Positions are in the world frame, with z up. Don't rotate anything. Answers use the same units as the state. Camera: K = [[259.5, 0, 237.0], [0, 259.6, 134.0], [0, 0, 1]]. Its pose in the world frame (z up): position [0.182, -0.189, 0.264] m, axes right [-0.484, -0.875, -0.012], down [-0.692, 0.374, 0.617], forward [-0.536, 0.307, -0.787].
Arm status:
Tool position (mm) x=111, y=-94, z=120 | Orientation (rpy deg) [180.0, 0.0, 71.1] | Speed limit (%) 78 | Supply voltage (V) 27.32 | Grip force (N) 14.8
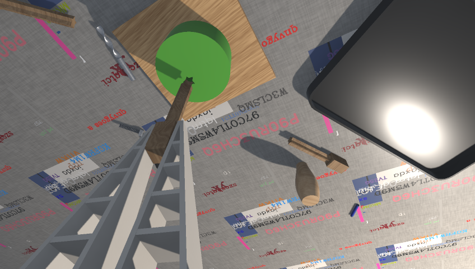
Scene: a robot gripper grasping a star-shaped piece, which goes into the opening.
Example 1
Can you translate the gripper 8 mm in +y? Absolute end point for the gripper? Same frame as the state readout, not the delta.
x=111, y=-86, z=120
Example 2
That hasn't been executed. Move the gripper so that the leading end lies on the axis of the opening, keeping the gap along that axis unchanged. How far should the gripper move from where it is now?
x=0, y=0, z=0
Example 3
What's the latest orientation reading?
[180.0, 0.0, 71.1]
